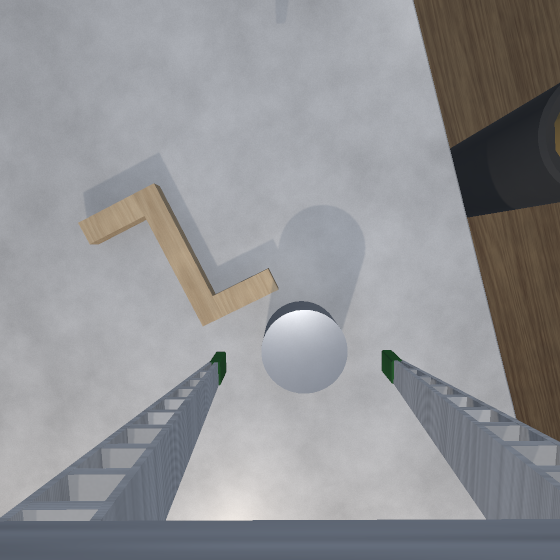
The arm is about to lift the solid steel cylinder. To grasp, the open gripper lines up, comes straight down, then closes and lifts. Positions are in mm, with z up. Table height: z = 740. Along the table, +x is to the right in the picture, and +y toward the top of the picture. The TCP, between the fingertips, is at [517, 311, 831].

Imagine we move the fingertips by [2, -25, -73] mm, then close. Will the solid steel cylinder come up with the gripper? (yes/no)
yes

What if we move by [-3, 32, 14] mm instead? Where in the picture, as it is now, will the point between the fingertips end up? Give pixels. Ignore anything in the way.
[299, 306]

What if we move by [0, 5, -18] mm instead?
[301, 341]

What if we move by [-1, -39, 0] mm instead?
[301, 430]

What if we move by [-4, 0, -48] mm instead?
[293, 335]
